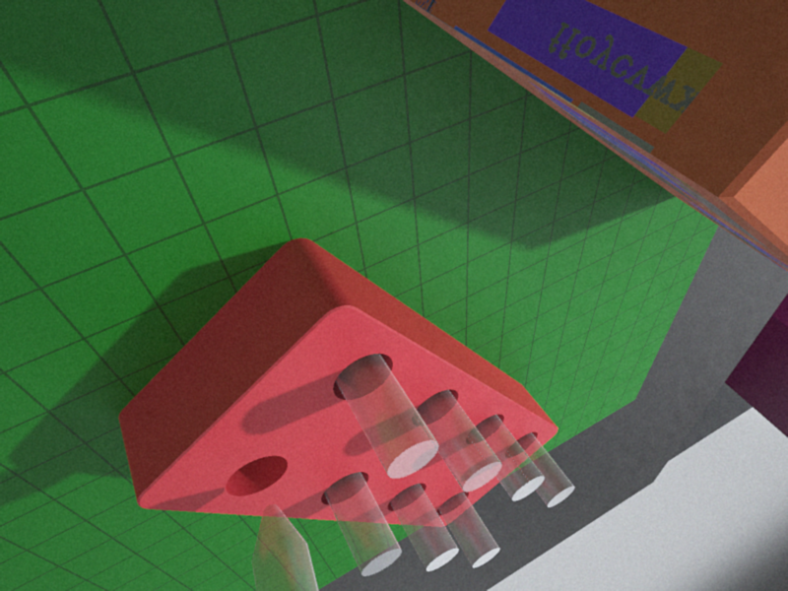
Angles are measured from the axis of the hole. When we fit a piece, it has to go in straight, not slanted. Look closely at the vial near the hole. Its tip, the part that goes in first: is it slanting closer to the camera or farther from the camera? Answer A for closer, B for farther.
B

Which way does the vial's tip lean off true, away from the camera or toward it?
Away

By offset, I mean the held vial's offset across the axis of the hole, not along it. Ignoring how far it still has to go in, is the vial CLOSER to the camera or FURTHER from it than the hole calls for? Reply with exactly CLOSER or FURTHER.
CLOSER

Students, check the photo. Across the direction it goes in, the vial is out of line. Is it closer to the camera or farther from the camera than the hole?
Closer

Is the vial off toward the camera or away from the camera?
toward the camera

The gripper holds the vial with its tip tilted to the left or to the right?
The tip is tilted to the right.

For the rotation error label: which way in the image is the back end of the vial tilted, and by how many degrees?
Left, 8°
